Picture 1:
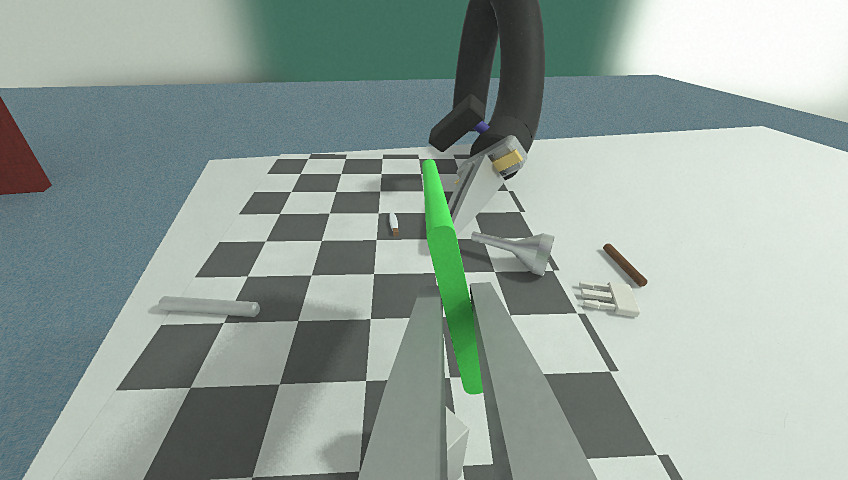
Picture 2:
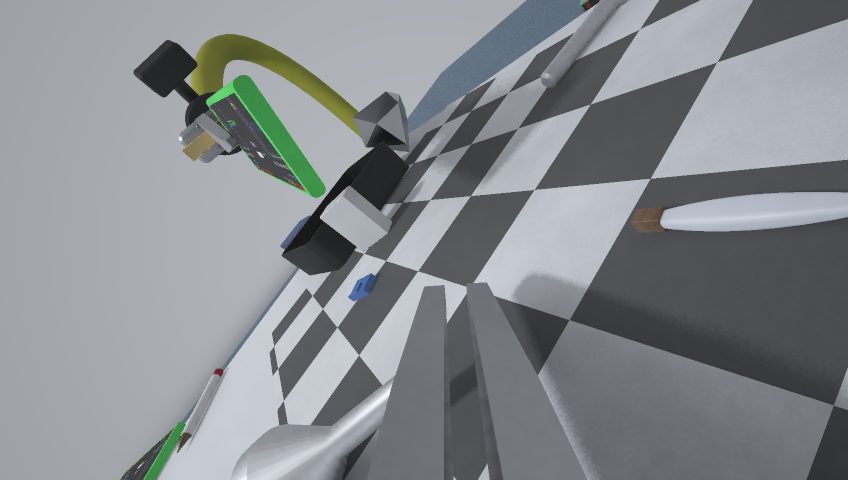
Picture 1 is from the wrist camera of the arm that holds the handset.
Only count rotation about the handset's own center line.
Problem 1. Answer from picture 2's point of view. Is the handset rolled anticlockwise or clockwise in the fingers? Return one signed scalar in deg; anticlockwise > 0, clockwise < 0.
-8
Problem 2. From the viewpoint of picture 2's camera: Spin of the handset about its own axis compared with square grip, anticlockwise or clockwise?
clockwise
